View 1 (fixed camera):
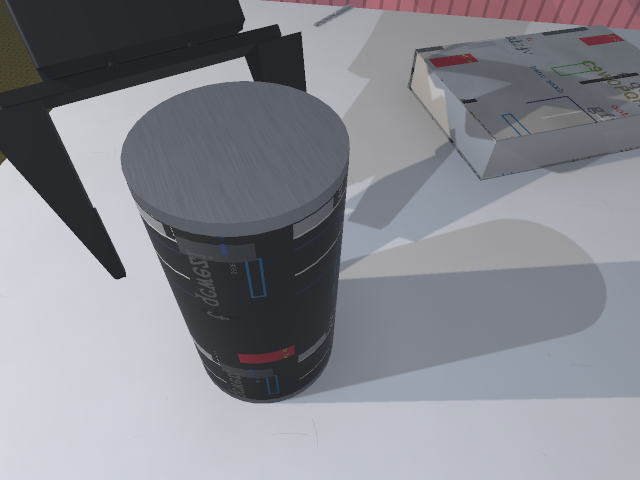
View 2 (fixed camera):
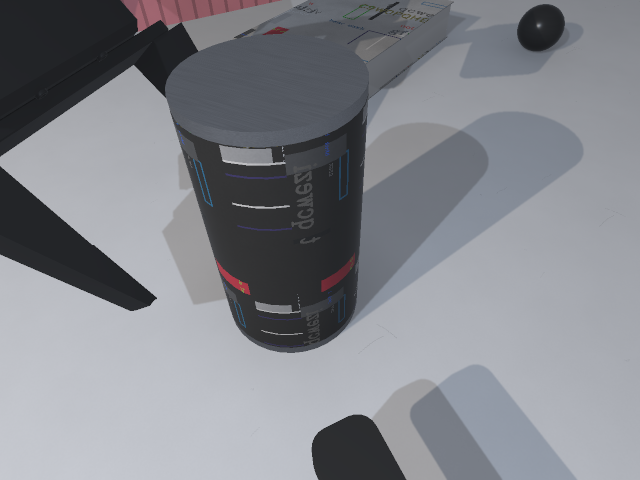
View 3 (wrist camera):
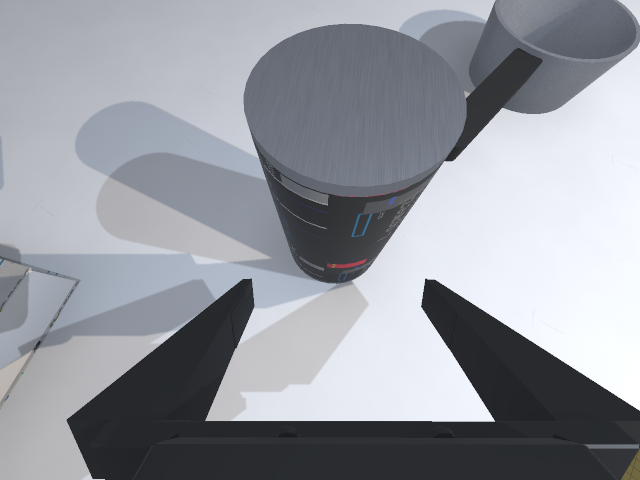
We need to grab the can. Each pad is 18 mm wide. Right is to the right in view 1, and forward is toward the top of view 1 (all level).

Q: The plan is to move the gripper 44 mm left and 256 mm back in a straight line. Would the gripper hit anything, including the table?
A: Yes.
